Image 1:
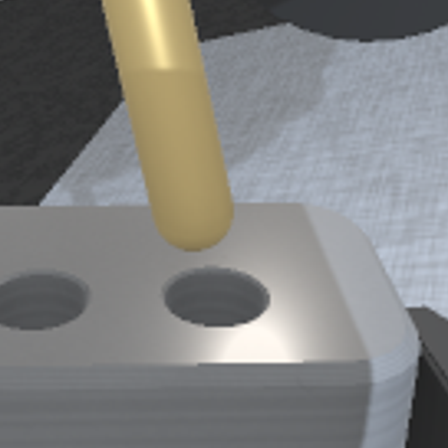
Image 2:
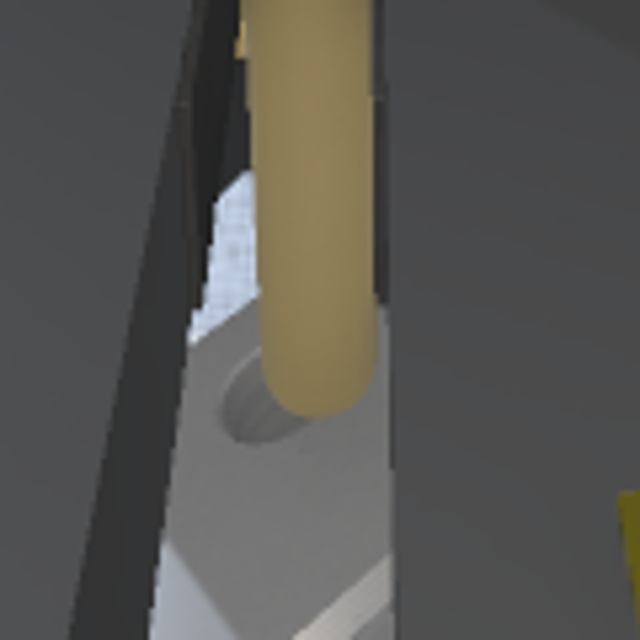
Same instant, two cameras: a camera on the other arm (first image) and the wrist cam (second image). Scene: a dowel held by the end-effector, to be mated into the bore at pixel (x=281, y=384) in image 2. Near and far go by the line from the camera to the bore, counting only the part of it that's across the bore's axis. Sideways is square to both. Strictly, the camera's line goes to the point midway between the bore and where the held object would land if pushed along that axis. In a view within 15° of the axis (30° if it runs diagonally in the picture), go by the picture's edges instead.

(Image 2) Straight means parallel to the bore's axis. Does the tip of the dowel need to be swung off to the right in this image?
Yes.
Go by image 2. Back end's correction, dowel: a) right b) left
b
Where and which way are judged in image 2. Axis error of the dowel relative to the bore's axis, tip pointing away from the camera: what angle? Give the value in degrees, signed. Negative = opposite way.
11
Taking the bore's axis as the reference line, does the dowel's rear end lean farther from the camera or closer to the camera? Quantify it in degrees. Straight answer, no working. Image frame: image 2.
11° closer
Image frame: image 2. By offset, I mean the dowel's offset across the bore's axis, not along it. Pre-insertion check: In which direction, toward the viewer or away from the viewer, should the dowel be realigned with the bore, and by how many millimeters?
Away from the viewer, 5.8 mm
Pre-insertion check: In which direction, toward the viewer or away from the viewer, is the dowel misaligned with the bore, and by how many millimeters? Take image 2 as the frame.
Toward the viewer, 5.8 mm
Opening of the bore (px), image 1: [215, 295]
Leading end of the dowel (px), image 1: [201, 248]
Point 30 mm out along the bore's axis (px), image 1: [227, 5]
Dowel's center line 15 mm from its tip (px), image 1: [170, 111]
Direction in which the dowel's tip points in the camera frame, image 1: [0.23, 0.96, 0.19]
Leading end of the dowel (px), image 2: [321, 397]
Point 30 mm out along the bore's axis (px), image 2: [142, 56]
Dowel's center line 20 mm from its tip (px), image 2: [314, 174]
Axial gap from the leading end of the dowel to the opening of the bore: 1.9 mm
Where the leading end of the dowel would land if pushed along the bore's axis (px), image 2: [329, 417]
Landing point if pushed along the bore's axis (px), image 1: [200, 263]
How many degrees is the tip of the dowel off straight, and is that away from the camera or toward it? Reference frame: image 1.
12°, toward the camera
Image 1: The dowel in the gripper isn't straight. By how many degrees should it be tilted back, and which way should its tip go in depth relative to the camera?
12°, tip away from the camera
